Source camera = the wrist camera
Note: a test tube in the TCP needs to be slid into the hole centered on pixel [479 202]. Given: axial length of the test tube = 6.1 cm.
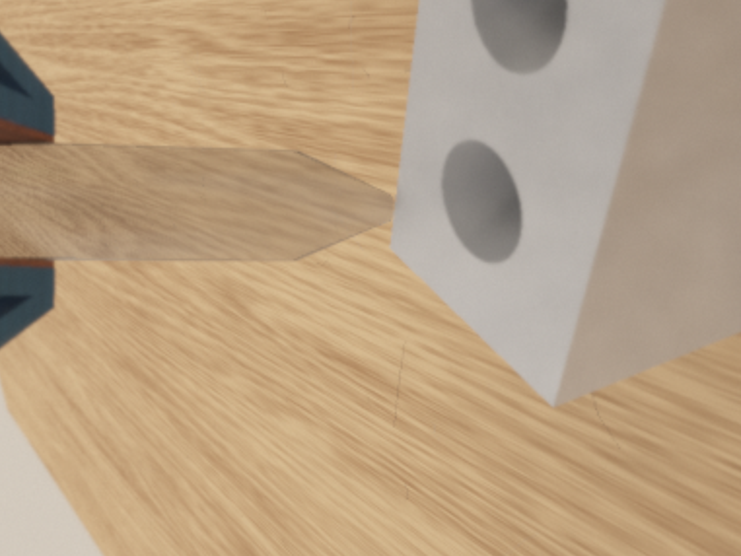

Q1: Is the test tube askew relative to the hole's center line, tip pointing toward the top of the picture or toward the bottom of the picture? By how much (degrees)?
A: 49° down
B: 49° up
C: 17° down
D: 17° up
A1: C
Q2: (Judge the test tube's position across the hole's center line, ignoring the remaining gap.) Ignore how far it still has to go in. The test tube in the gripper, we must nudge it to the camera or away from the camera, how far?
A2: To the camera, 18 mm.
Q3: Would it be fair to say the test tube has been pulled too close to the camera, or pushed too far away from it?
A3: pushed
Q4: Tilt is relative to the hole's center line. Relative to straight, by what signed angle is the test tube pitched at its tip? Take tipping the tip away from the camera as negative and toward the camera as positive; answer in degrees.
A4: +8°
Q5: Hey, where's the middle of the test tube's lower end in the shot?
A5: x=389, y=207
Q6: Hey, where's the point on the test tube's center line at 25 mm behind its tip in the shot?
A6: x=207, y=204
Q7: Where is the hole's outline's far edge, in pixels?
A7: x=446, y=211
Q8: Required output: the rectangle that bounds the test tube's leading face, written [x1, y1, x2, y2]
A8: [384, 194, 394, 221]
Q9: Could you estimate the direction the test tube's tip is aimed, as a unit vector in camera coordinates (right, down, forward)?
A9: [0.98, 0.00, 0.22]
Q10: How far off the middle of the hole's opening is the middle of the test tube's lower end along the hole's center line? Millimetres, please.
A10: 2 mm
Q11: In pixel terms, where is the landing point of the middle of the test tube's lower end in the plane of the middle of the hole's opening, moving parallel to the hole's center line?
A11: x=400, y=204
